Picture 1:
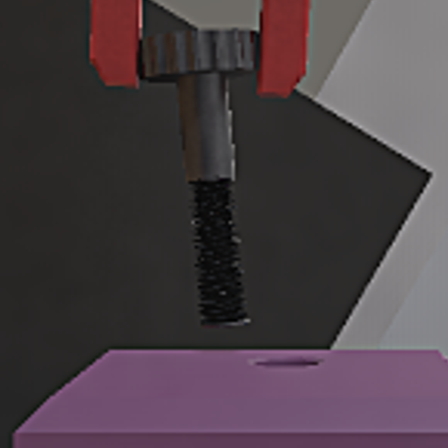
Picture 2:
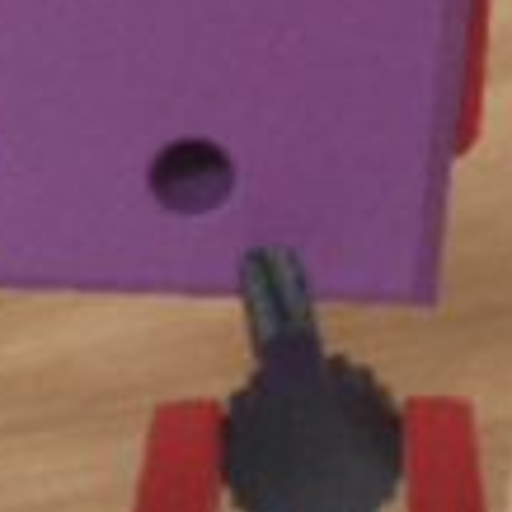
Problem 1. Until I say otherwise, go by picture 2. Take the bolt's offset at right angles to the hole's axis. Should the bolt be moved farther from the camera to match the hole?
No
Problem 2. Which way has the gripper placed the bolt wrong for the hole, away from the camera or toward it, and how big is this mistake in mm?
Away from the camera, 6 mm.
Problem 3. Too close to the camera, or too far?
Too far.
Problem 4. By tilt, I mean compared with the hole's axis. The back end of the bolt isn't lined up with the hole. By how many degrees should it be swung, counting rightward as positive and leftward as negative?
-5°
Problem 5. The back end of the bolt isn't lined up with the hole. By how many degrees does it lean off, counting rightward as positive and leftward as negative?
+5°
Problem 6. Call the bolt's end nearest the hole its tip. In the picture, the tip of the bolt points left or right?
left
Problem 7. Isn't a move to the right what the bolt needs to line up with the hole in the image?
No
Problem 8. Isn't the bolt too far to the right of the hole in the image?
Yes
